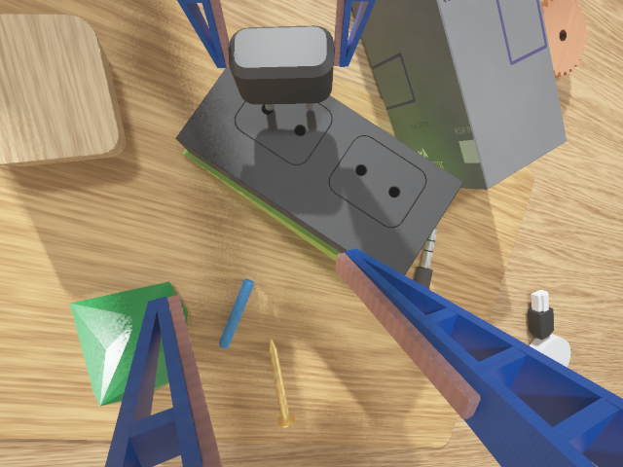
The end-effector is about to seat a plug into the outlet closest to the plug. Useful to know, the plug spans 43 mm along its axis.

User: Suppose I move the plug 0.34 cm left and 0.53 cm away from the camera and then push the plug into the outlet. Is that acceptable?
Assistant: Not yet. That move goes the wrong way. Tilt the plug's tail end 3° right and 5° toward the camera, pivoting on its tip. Turn it 34° clockwise, as seen from its tail end. Move the plug 0.34 cm left and 0.53 cm toward the camera. Then guide it straight in.
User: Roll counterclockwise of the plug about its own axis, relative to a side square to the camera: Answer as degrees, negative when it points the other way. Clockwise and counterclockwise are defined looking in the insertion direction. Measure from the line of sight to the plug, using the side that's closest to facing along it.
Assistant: -9
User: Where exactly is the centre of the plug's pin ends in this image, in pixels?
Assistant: (289, 106)
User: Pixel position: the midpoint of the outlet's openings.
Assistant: (283, 119)
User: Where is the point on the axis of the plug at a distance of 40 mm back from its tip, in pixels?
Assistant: (281, 51)
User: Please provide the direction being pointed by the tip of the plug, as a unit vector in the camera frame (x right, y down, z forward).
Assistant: [0.03, 0.16, 0.99]
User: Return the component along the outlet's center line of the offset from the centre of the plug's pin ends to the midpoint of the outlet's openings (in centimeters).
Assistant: 0.21 cm
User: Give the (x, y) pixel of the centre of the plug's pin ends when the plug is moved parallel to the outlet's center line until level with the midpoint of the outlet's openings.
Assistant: (289, 108)
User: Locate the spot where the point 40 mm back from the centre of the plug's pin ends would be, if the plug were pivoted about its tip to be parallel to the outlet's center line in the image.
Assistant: (287, 60)
